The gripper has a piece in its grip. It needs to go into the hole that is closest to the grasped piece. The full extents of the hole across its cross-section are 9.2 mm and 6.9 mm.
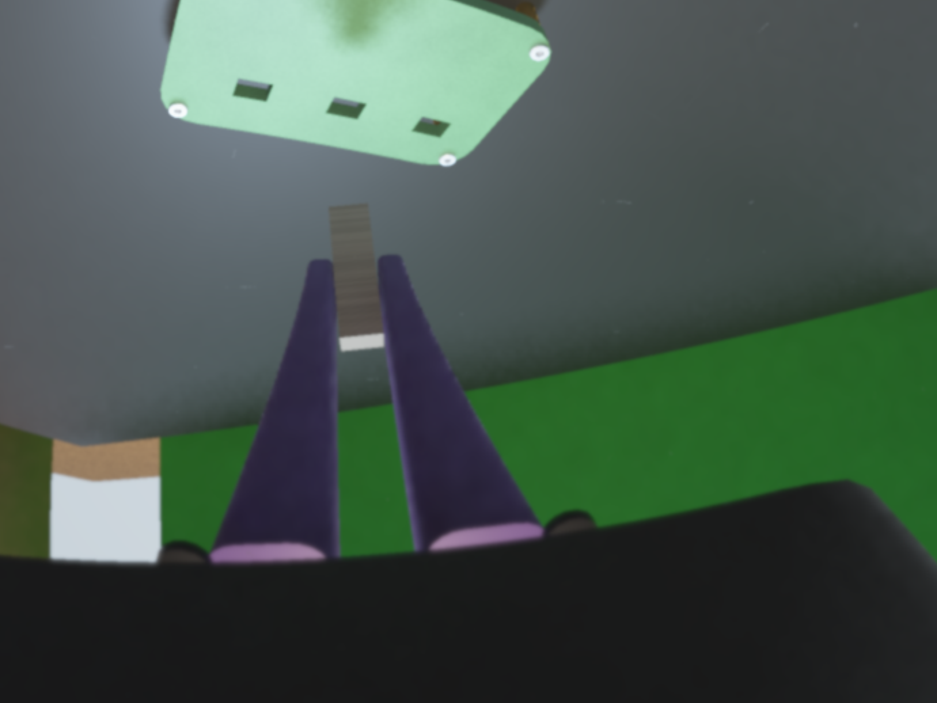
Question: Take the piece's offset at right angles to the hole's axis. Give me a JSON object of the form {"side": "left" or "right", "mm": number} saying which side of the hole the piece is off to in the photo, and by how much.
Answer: {"side": "left", "mm": 0.7}

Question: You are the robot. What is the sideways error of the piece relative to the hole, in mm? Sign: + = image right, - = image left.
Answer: -0.7 mm

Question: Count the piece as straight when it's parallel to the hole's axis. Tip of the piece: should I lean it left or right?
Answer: Right.

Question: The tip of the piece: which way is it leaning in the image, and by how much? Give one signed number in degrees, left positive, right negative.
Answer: 2°

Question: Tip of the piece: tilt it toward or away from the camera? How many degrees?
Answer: Toward, 3°

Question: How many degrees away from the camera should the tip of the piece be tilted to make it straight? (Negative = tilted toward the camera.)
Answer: -3°

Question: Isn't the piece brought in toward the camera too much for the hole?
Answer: Yes

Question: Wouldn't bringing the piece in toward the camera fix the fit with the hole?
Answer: No

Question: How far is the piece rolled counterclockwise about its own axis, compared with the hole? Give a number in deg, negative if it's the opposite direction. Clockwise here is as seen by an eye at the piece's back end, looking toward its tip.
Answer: 23

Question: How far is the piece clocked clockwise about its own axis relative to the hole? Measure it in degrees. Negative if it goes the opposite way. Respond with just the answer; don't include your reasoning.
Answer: -23
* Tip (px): [348, 213]
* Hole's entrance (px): [346, 108]
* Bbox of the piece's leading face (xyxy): [328, 203, 368, 223]
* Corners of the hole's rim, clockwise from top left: [334, 96], [367, 103], [357, 119], [325, 113]
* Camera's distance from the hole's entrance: 17.1 cm
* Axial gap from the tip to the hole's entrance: 35.4 mm
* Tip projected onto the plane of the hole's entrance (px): [342, 98]
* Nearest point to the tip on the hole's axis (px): [352, 222]
